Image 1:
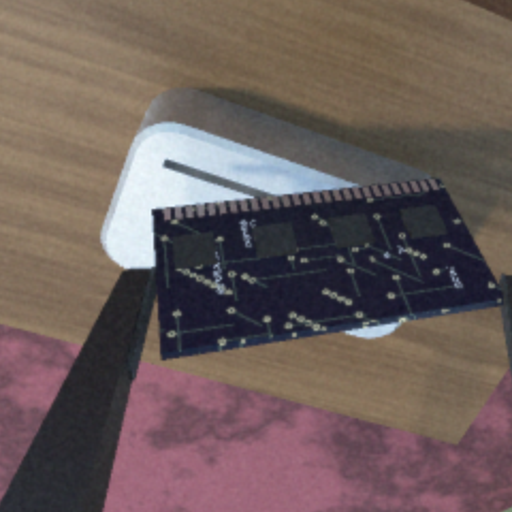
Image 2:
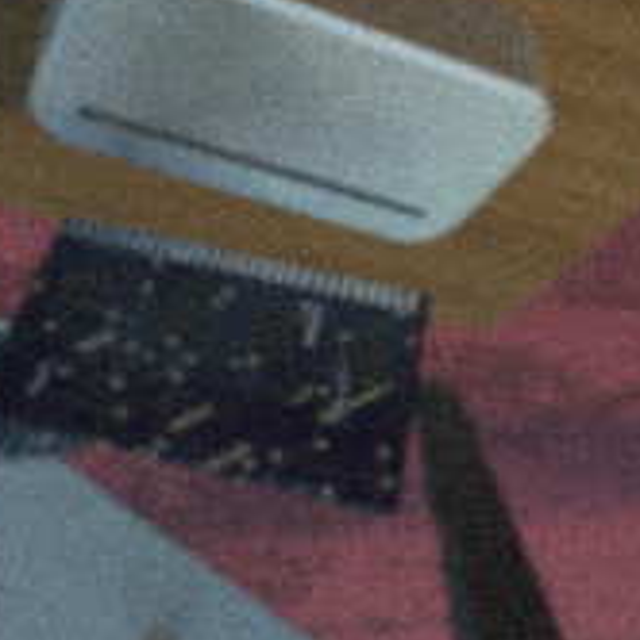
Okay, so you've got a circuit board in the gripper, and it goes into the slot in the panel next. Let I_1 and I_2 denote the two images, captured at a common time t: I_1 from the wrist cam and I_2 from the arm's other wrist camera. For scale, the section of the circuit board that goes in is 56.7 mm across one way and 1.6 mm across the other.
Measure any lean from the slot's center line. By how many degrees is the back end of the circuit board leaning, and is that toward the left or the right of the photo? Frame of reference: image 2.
12°, toward the left.
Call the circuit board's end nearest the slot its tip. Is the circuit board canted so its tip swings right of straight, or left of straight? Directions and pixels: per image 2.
Right
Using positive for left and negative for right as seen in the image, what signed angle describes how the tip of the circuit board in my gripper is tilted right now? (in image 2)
-12°
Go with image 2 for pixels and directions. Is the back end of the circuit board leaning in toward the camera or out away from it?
toward
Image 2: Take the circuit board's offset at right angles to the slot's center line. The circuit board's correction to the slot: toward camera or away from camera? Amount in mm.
Toward camera, 9 mm.
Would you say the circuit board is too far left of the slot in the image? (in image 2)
Yes
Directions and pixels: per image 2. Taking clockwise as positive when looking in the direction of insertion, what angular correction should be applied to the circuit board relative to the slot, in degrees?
21°
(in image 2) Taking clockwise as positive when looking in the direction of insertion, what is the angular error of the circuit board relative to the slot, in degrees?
-21°
